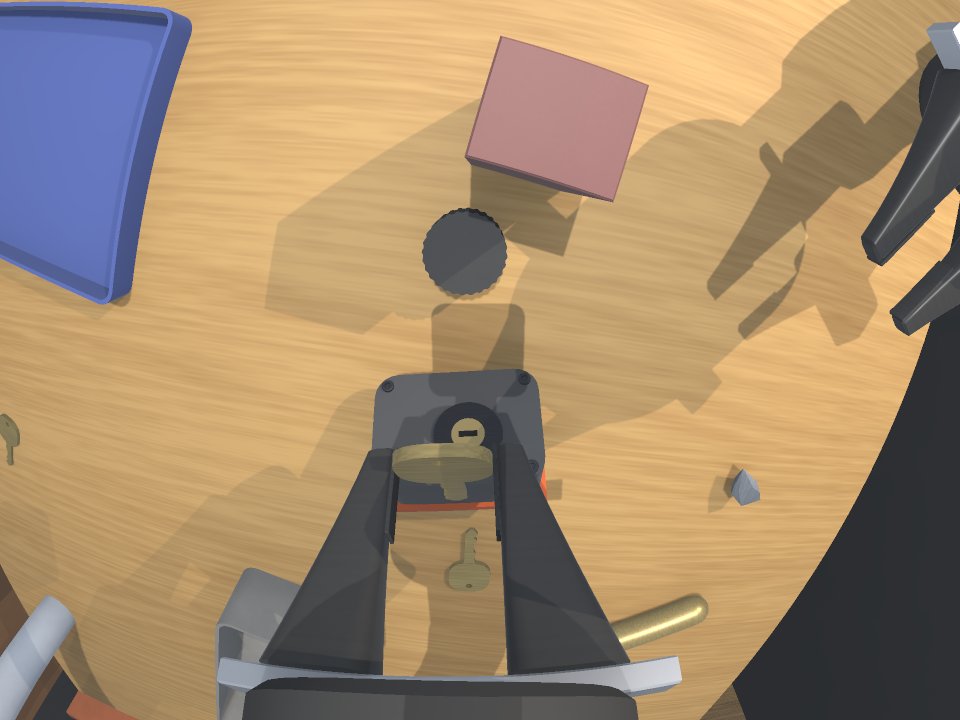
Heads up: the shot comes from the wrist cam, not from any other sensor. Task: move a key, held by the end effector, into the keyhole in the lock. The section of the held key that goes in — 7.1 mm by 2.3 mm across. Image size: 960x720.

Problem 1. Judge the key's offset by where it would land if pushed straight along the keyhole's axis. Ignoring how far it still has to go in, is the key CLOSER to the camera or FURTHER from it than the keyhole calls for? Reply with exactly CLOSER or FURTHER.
CLOSER
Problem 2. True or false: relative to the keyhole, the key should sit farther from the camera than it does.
True
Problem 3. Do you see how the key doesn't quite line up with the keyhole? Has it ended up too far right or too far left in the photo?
It's ended up too far left.
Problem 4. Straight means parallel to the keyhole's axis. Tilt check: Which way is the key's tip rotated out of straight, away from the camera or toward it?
The tip is rotated 2.7° away from the camera.
